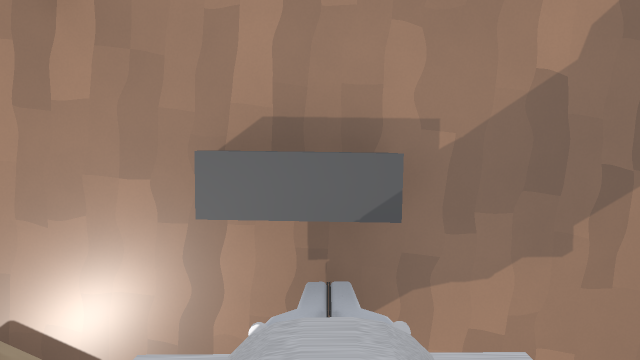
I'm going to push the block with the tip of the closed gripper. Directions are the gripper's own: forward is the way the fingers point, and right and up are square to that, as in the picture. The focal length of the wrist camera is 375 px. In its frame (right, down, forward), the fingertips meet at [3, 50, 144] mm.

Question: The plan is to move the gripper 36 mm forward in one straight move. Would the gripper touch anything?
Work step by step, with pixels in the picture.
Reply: Path of the gripper's tip: [328, 311] to [328, 278]
Height above the table: 11 mm to -26 mm
After 12 mm, a finger hits the table at [329, 272].
Answer: Yes.
